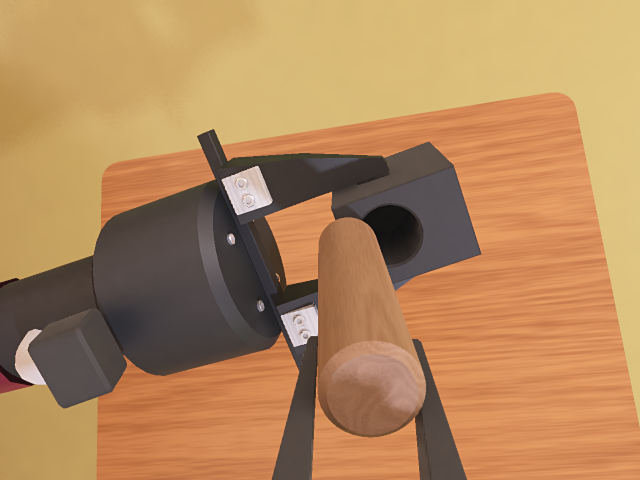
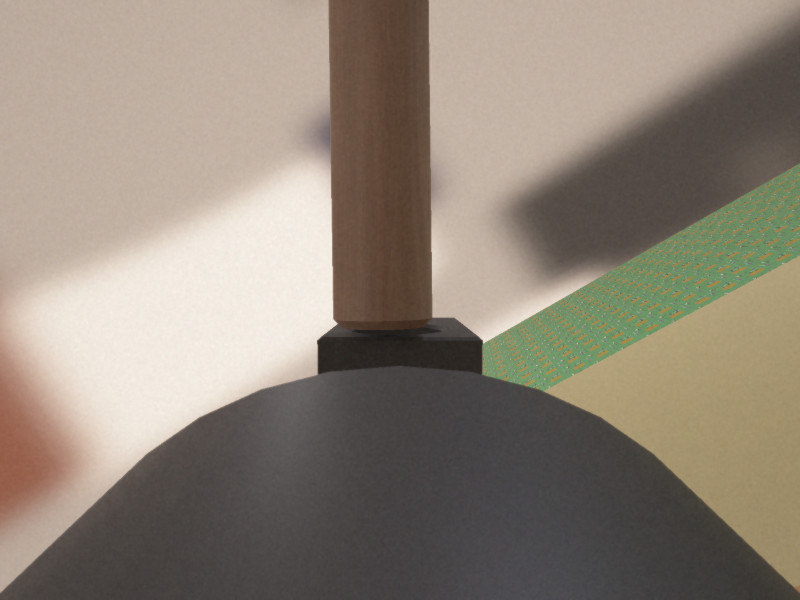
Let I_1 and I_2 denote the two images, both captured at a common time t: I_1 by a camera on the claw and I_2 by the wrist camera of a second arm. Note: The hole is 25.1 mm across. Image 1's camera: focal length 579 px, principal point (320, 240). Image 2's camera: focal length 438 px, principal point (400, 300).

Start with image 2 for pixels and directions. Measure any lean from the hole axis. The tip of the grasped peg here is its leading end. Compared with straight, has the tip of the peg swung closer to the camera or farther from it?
closer

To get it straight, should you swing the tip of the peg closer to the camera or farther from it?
farther

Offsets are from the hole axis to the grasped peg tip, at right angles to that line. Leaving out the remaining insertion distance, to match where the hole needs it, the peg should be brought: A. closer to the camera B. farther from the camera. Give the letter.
B

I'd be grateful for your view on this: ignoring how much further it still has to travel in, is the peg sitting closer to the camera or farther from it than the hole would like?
closer

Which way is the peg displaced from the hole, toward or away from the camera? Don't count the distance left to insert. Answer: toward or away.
toward

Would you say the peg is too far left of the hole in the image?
Yes

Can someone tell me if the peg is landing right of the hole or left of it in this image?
It's landing left of it.

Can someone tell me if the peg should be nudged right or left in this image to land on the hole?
It should be nudged right.
